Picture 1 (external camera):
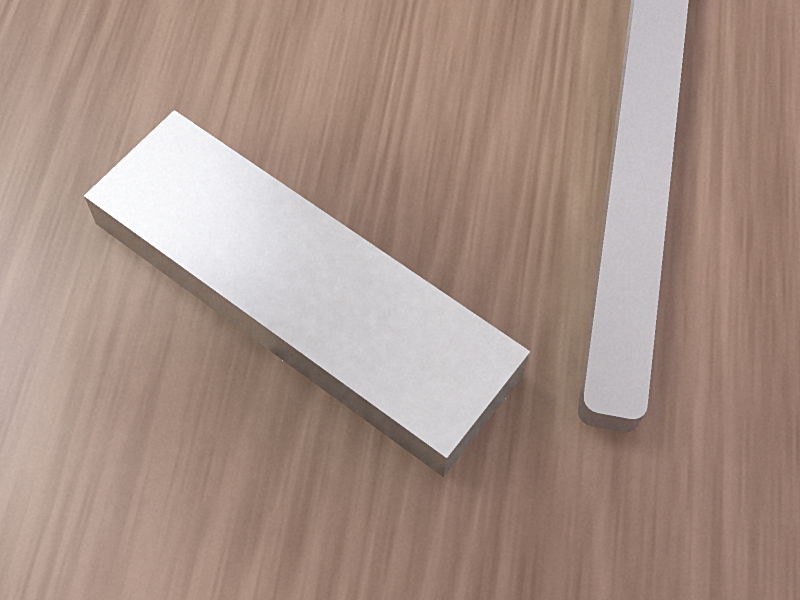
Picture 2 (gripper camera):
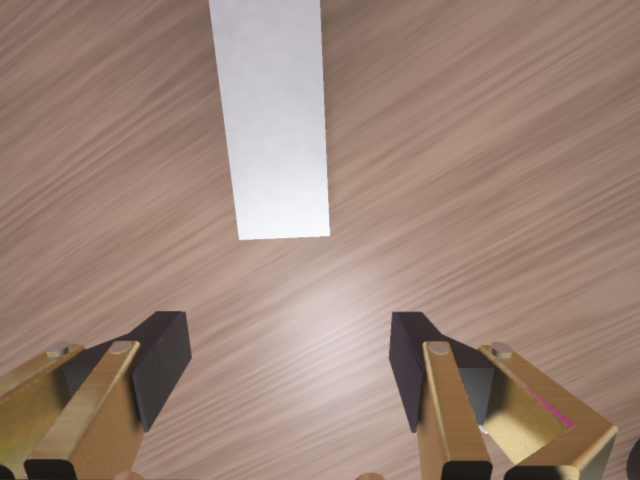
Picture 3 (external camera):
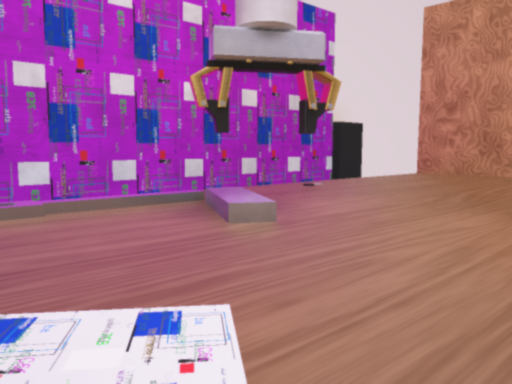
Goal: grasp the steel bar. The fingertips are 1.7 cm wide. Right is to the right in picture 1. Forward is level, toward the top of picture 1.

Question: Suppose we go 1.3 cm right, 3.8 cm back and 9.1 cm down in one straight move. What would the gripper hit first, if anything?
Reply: The steel bar
